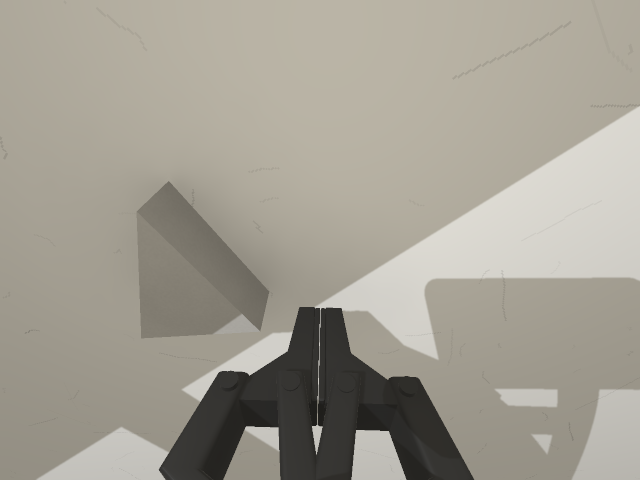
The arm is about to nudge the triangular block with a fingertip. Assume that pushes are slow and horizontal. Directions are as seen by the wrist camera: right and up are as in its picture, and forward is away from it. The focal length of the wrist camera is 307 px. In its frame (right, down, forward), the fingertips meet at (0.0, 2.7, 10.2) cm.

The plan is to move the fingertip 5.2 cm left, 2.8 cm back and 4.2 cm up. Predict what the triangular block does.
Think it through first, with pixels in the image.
The push goes from (320, 321) to (107, 178).
In the image, it goes mostly left.
The center of mass is at (193, 280). Projected to the push's height, it's at (189, 289).
The push's line passes above the center of mass.
Pushing left, above the center of mass, turns it counterclockwise.
Answer: It slides, and turns counterclockwise by about 15° (seen from above).
